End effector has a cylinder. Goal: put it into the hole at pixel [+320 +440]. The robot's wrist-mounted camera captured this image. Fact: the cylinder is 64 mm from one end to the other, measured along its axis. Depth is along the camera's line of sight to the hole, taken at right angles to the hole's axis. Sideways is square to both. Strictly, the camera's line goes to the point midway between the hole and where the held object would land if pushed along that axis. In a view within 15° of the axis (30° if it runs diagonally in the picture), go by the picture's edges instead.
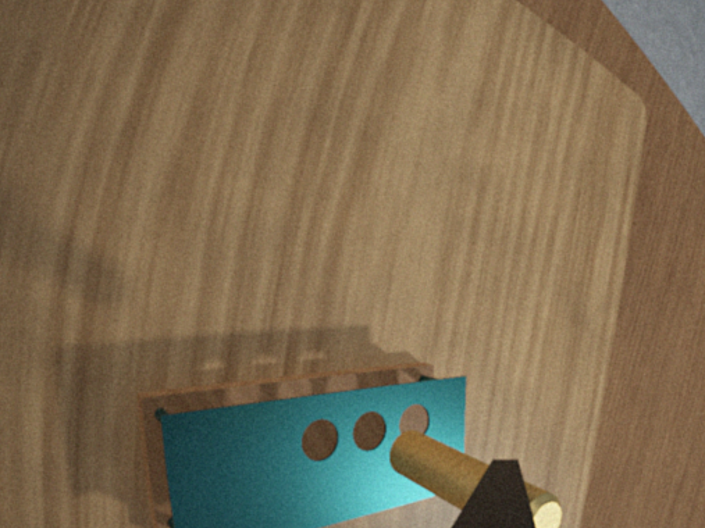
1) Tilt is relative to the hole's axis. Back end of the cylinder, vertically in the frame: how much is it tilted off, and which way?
4°, down
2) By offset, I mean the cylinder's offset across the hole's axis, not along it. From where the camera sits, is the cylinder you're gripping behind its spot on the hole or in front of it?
Behind
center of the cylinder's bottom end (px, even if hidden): [405, 450]
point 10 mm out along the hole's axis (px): [332, 446]
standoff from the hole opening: 50.0 mm
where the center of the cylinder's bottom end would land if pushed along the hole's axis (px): [332, 420]
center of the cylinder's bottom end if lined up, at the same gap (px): [391, 474]
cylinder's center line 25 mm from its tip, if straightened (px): [453, 470]
